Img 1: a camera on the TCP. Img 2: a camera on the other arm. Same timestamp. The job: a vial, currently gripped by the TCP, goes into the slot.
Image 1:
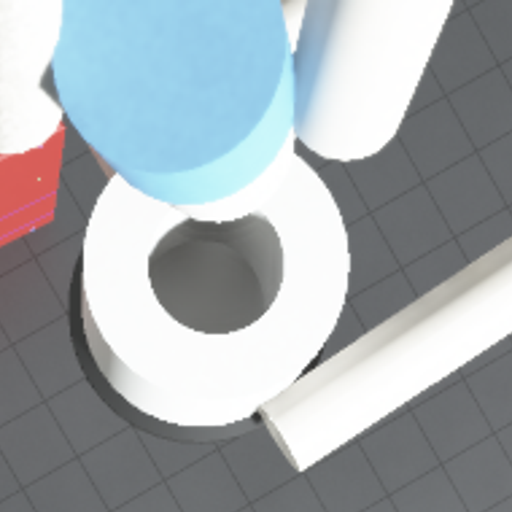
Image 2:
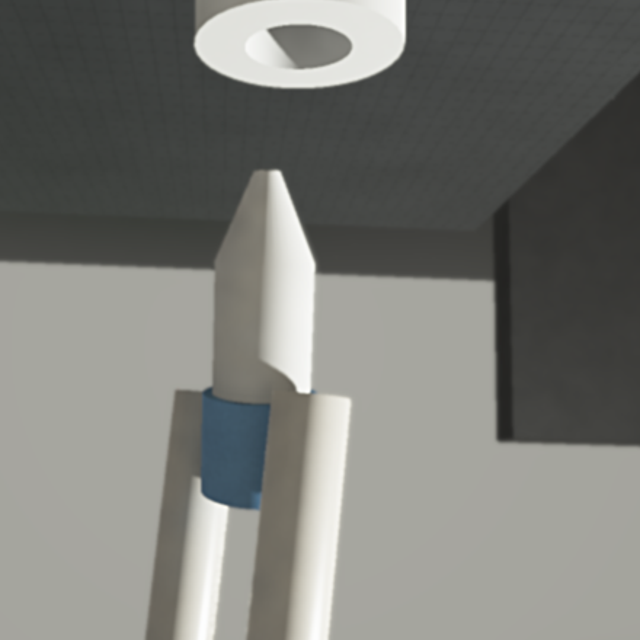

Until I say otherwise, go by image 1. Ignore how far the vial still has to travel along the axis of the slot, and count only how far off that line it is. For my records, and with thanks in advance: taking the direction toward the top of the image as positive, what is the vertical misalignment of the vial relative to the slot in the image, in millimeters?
+4.5 mm

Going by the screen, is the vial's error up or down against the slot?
The error is up on the screen.

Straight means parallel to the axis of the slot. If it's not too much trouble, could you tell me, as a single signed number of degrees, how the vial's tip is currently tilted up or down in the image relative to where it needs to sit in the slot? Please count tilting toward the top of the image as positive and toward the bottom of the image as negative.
+6°

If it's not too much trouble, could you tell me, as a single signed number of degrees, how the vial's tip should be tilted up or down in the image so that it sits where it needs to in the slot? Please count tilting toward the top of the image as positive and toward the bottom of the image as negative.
-6°

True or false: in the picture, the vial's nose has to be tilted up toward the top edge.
False

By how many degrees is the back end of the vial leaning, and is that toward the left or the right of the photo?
11°, toward the left.

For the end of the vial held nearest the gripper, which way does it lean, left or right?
left
